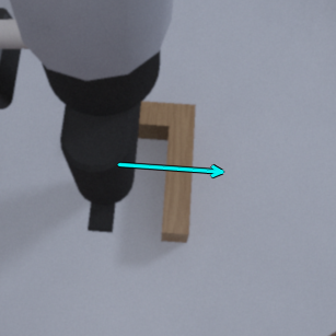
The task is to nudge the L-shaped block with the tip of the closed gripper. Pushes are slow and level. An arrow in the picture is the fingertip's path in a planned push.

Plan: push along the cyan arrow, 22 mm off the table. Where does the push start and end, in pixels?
From [119, 164] to [221, 171]

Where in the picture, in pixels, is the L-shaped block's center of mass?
[163, 153]

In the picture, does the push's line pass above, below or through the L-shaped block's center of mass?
Below it

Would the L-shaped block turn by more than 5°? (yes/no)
yes
